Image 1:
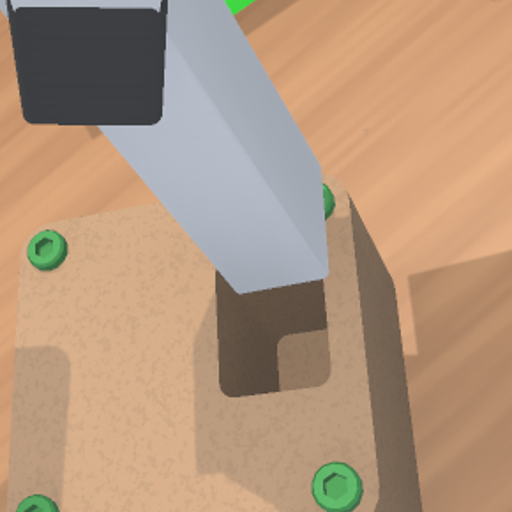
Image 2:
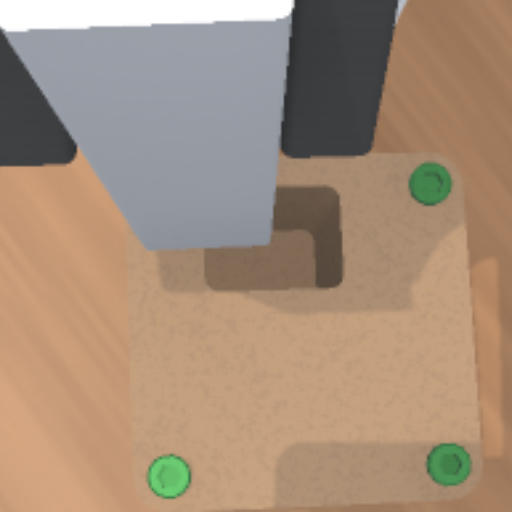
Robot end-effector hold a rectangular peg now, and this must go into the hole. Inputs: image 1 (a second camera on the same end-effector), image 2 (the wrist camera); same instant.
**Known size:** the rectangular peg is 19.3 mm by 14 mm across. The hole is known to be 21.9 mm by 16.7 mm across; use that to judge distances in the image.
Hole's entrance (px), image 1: [270, 320]
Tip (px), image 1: [278, 227]
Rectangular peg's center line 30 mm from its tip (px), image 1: [201, 115]
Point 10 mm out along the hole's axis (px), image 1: [251, 295]
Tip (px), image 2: [205, 202]
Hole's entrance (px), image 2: [272, 238]
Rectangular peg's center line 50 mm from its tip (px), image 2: [186, 121]
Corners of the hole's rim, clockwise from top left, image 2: [201, 188], [339, 184], [344, 287], [205, 292]
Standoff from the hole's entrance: 8 mm
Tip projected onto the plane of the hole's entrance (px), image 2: [203, 214]
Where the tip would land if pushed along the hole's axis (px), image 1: [293, 249]
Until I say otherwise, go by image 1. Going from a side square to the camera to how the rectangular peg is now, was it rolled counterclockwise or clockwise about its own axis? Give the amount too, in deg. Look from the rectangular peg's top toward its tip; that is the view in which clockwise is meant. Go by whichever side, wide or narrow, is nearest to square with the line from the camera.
Clockwise, 27 degrees
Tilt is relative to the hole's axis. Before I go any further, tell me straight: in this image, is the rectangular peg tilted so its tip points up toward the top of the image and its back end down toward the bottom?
No
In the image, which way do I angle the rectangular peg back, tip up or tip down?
Tip up
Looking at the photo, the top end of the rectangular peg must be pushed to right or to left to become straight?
right
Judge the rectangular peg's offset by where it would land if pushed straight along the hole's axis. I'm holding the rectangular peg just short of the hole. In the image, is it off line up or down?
up
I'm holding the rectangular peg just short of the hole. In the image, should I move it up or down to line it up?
down
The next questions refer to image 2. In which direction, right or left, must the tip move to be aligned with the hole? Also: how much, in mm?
Right, 11 mm
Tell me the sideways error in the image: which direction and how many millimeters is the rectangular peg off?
Left, 11 mm
